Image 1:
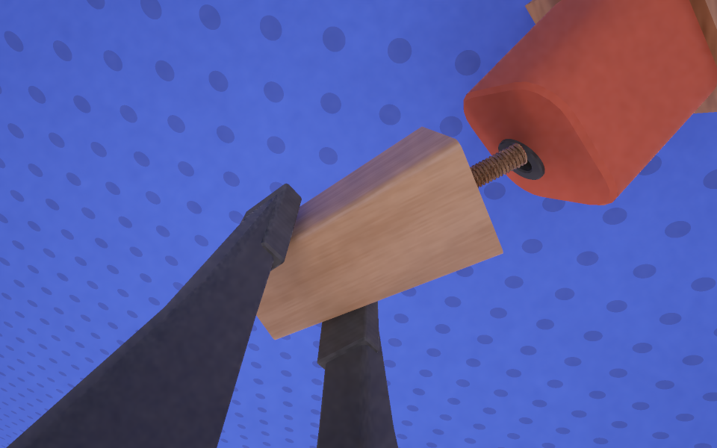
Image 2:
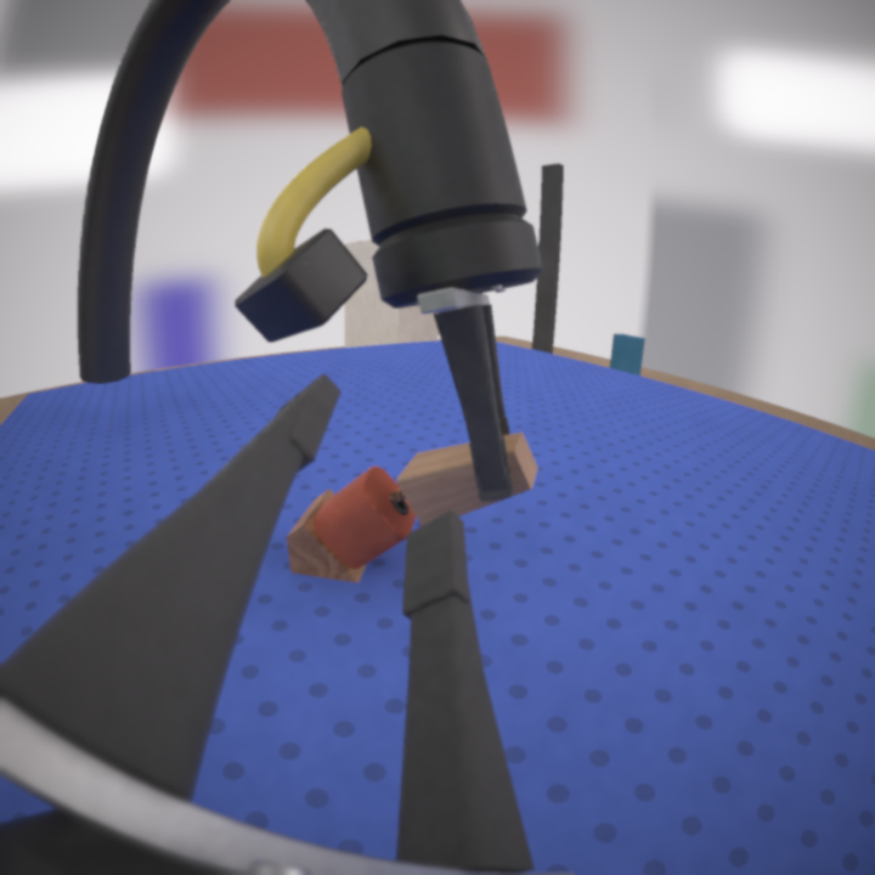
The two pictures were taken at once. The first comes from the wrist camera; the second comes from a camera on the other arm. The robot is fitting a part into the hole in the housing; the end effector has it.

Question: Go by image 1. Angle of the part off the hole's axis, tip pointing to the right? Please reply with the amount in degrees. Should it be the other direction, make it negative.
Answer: 19
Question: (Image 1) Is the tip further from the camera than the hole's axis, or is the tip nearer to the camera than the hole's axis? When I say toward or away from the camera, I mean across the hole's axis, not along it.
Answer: nearer
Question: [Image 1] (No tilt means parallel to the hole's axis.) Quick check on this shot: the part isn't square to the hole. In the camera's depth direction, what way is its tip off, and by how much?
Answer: Toward the camera, 4°
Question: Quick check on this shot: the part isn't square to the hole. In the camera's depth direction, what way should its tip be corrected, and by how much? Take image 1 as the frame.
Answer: Away from the camera, 4°
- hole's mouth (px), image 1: (518, 161)
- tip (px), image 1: (520, 153)
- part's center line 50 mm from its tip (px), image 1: (343, 245)
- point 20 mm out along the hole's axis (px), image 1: (468, 214)
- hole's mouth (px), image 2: (400, 503)
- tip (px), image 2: (393, 497)
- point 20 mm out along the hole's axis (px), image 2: (429, 483)
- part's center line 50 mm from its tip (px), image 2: (478, 473)
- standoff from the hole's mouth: 1.5 mm
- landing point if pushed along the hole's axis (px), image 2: (391, 498)
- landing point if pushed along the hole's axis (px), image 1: (525, 148)
